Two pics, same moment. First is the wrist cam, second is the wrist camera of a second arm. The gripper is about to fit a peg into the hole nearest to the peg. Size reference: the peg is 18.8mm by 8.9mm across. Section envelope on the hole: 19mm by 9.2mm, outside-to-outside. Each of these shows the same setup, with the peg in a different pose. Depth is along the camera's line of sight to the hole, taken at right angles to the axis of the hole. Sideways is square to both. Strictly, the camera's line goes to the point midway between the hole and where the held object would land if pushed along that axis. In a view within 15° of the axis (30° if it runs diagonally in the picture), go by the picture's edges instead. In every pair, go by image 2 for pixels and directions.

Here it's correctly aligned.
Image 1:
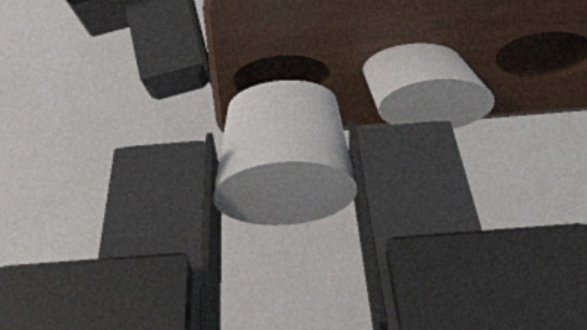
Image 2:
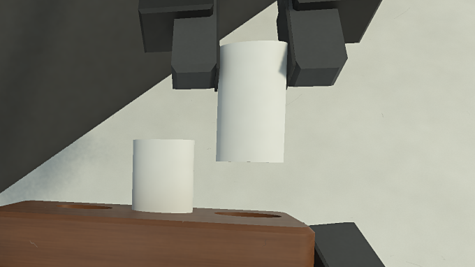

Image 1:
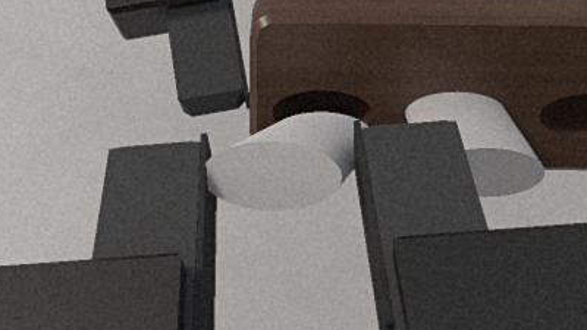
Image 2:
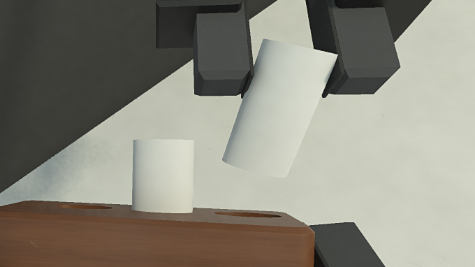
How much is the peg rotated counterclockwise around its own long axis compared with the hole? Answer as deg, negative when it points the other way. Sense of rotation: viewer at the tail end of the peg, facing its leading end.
6
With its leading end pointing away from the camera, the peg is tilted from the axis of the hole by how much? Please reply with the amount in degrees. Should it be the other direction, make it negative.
16
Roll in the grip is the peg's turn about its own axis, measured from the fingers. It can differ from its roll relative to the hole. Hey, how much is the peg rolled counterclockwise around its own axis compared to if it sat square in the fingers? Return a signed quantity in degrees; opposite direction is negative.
-2
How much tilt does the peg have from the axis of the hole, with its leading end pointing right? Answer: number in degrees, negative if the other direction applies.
-17
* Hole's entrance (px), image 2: (247, 214)
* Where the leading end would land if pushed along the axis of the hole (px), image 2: (252, 215)
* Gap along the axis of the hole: 0.0139 m

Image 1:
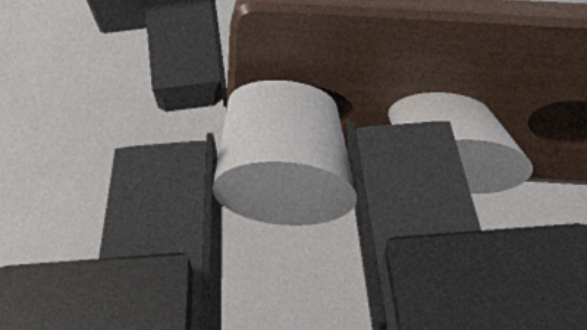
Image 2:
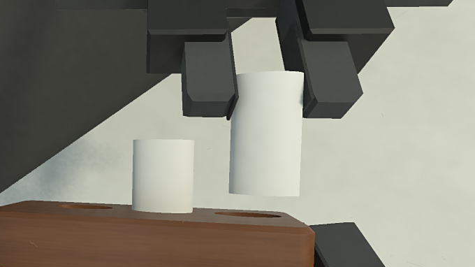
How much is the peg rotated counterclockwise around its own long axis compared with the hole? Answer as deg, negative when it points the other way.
-2
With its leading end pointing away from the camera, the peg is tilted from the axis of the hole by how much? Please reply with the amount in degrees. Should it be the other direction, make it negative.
0
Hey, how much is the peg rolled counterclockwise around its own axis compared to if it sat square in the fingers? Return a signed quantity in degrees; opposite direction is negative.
-10
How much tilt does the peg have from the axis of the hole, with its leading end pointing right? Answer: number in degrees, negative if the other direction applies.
0
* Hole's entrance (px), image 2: (247, 214)
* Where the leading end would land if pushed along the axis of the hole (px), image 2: (262, 216)
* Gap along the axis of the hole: 0.0064 m

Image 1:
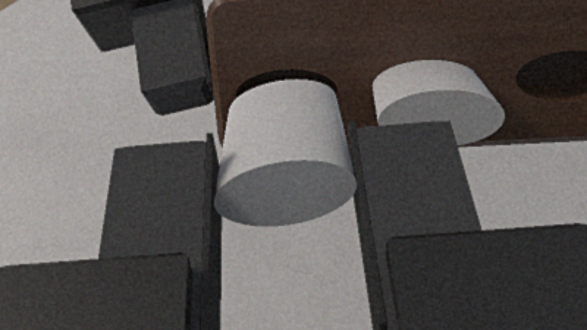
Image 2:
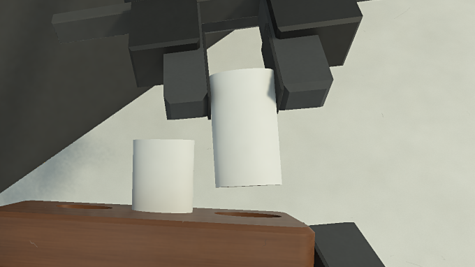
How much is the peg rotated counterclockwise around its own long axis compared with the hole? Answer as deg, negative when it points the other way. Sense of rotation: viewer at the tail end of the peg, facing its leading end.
5
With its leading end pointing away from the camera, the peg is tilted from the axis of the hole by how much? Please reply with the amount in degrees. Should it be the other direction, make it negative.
-4
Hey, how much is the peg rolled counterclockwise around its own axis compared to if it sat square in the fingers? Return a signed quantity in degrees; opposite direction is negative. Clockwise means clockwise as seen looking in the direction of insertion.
5
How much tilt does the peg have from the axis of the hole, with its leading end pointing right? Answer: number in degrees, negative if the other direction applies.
5
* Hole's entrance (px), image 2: (247, 214)
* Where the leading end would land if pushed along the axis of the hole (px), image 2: (247, 214)
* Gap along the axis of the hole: 0.0085 m

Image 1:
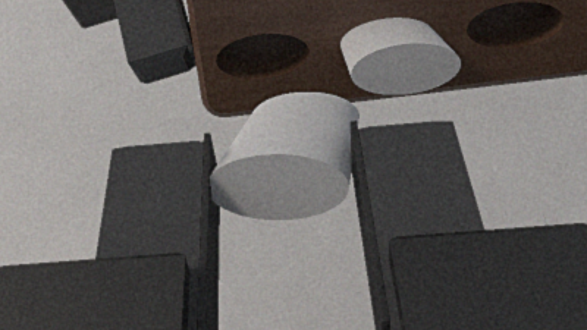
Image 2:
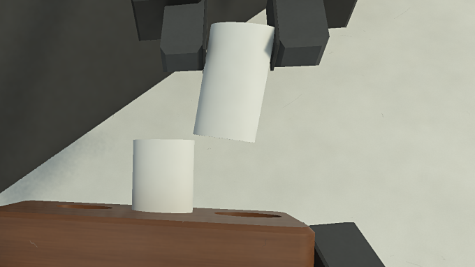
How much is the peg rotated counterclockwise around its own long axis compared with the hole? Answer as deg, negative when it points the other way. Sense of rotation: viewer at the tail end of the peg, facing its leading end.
-3
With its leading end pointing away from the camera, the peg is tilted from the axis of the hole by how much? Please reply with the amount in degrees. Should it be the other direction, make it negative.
3
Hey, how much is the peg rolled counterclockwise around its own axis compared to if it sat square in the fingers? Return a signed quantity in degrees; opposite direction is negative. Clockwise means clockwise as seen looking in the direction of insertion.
-1
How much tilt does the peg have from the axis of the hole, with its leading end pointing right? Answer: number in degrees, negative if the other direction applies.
-8
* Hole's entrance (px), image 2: (247, 214)
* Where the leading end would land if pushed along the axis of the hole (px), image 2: (221, 210)
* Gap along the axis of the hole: 0.0228 m
